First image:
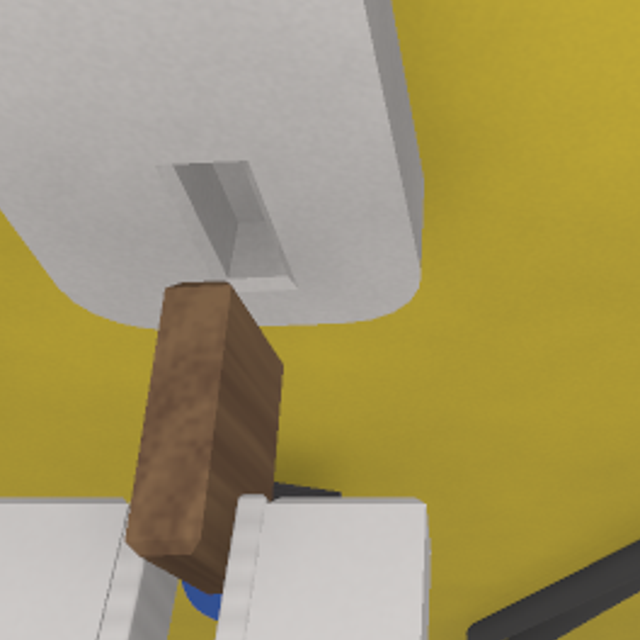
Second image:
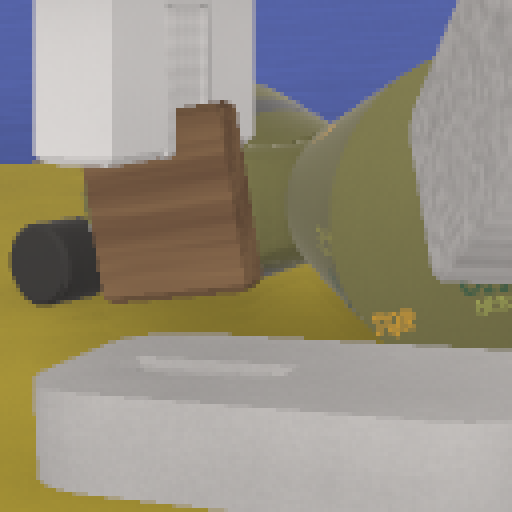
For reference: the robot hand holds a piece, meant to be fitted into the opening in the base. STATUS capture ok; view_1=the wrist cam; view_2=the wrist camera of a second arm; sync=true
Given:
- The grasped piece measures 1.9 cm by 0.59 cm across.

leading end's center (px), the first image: (230, 320)
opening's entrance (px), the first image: (232, 232)
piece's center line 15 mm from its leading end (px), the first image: (211, 478)
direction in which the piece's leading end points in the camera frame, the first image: [-0.02, -0.85, 0.52]
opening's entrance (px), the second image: (202, 367)
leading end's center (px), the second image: (183, 295)
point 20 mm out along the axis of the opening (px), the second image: (196, 207)
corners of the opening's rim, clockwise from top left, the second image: (119, 367), (140, 357), (287, 367), (269, 378)
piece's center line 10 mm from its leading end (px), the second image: (170, 216)
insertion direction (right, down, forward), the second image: [0.05, 1.00, 0.07]
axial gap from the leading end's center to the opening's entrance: 9 mm
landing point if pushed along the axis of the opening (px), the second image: (185, 367)
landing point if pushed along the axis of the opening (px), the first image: (243, 243)
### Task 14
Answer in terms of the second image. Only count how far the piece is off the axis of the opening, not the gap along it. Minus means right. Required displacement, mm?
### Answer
-2 mm
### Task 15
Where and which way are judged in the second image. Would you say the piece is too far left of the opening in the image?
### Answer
Yes
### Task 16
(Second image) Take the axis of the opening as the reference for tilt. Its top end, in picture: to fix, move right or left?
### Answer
right
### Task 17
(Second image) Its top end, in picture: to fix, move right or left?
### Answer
right
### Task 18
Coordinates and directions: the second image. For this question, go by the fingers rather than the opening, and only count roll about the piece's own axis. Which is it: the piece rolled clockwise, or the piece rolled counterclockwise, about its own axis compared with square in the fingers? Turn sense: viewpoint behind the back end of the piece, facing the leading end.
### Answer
counterclockwise
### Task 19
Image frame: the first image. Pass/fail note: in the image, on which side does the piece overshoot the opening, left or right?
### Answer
Right
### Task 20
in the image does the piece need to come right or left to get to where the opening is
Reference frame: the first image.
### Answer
left
